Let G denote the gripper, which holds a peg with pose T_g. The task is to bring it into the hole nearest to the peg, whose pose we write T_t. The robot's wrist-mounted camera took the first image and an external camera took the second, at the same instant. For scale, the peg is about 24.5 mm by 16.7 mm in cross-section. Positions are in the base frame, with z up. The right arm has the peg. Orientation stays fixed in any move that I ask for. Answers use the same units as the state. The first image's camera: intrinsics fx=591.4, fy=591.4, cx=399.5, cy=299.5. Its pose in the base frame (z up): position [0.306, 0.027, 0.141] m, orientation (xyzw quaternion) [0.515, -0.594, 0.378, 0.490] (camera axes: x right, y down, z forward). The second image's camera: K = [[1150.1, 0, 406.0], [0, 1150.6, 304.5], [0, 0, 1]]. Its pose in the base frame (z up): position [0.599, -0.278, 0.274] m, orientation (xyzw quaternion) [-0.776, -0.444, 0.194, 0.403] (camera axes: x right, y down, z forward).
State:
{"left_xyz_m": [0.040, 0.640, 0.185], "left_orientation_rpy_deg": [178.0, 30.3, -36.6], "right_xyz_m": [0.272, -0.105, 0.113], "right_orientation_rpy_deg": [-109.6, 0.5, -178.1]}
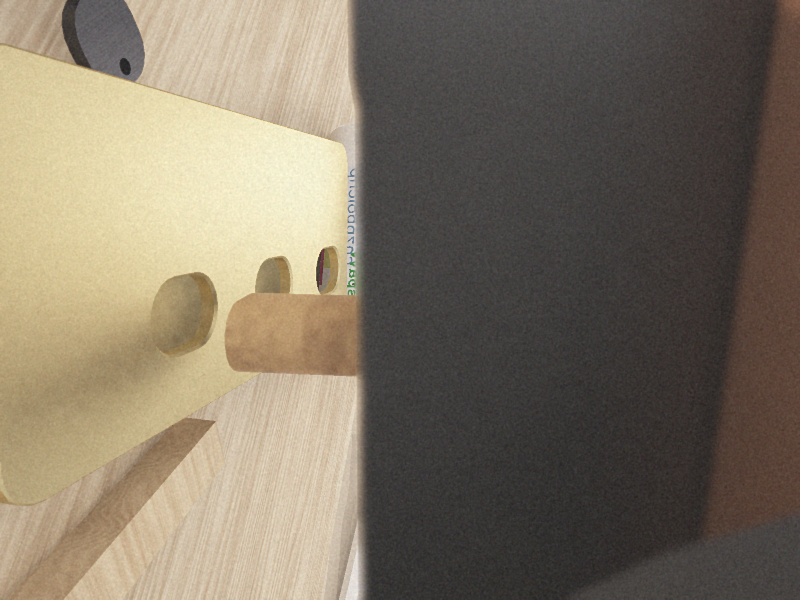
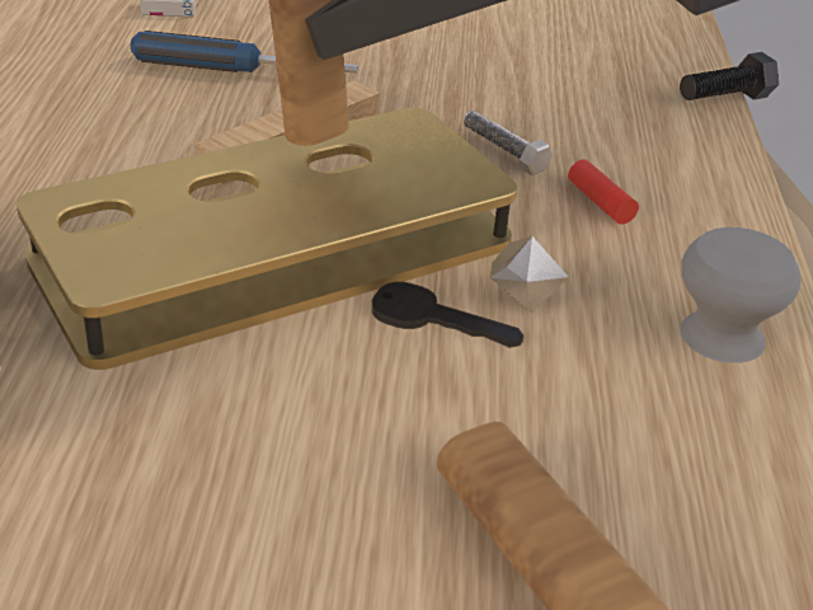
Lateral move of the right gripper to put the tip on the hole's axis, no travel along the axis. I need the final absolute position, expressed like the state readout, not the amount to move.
[0.277, -0.098, 0.113]

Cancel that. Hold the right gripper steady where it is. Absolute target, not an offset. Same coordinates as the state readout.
[0.272, -0.105, 0.113]
